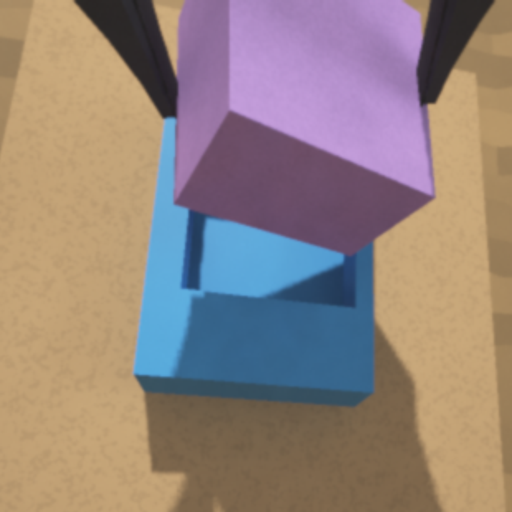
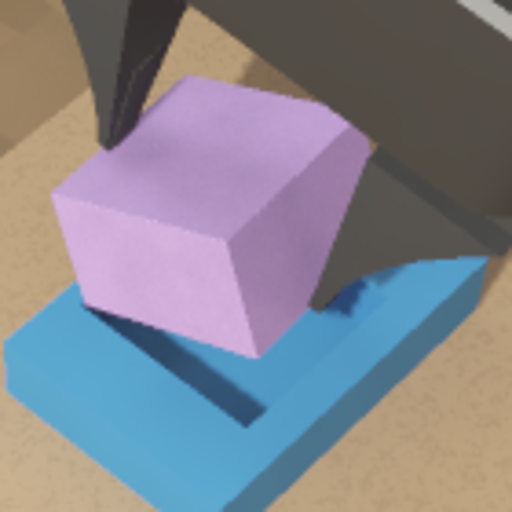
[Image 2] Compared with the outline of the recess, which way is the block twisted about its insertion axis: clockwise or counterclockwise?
It's twisted counterclockwise.
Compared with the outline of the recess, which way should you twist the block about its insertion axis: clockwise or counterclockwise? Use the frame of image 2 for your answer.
Twist it clockwise.
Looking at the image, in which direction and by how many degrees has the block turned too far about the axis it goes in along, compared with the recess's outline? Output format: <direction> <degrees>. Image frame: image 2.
counterclockwise 4
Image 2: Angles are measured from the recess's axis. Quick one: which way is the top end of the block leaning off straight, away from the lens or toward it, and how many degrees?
Away from the lens, 14°
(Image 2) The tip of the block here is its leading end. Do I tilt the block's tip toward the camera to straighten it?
No.
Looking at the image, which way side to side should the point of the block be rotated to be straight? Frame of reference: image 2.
Left
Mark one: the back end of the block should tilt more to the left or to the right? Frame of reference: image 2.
right
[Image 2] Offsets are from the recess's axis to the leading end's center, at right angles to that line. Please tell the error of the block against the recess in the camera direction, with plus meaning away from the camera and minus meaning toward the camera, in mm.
-7 mm
